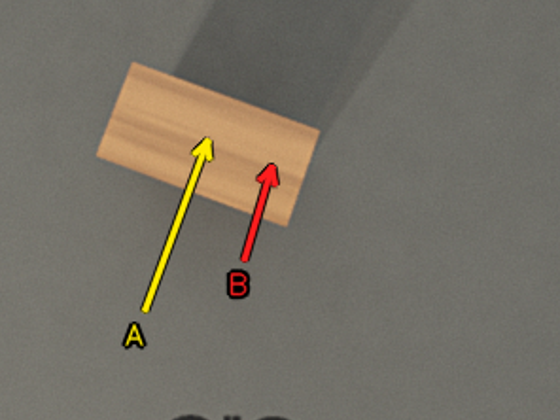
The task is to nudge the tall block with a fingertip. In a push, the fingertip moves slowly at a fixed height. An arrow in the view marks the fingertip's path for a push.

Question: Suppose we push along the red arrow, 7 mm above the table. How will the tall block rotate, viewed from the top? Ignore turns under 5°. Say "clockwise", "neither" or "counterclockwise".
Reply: counterclockwise
